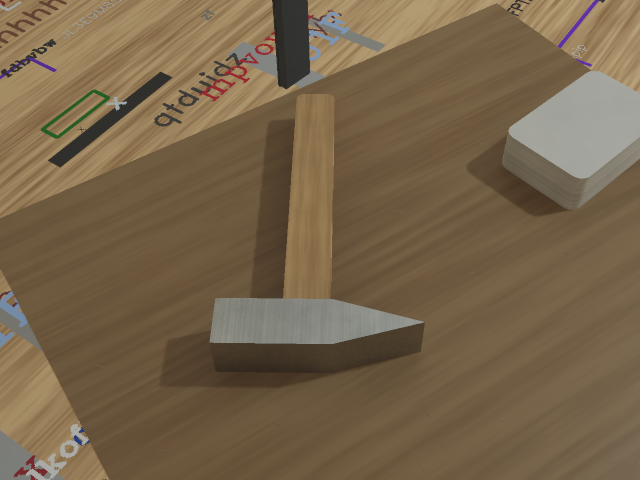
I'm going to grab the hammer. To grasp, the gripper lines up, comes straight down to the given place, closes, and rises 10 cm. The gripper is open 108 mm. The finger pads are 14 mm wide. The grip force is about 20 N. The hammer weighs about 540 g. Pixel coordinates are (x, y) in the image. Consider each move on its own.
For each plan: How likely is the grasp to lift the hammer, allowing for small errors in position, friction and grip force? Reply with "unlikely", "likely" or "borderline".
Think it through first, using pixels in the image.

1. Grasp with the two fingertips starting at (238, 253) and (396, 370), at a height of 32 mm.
Way in: clear.
Between the pads: nothing. They close 4 mm short of it.
Answer: unlikely

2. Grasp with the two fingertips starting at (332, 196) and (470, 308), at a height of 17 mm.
Way in: a finger hits the hammer at (332, 191).
Answer: unlikely
